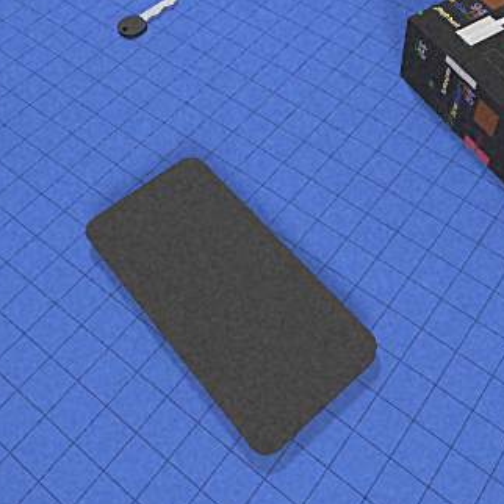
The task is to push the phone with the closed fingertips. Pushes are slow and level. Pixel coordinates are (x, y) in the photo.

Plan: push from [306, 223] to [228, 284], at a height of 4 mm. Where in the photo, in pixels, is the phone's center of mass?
[224, 287]

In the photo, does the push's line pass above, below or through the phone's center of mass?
Through it

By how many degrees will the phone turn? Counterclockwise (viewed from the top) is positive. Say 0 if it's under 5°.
0
